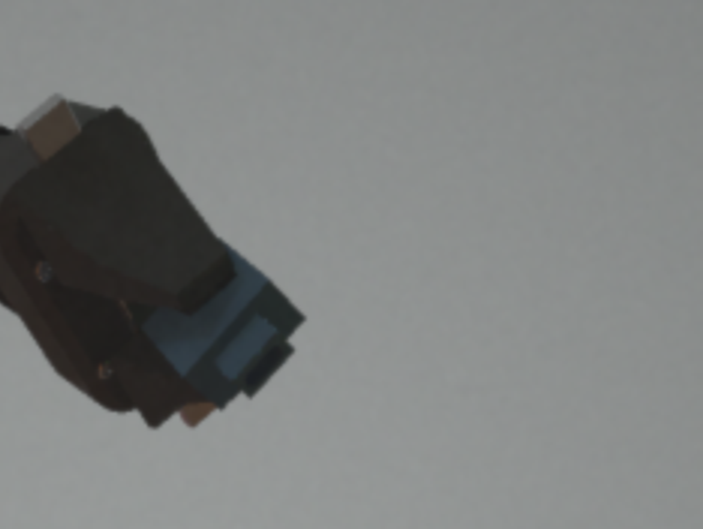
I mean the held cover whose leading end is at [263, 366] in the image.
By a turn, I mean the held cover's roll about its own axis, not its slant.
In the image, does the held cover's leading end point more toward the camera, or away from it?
toward

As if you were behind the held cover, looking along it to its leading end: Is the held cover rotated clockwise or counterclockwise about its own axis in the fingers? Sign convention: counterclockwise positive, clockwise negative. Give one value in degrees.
-17

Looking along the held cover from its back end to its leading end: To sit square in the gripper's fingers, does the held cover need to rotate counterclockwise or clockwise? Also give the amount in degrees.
17° counterclockwise

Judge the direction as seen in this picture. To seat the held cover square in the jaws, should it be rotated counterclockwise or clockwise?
clockwise

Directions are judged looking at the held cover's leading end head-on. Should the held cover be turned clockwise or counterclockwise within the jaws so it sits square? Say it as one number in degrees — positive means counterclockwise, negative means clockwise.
-17
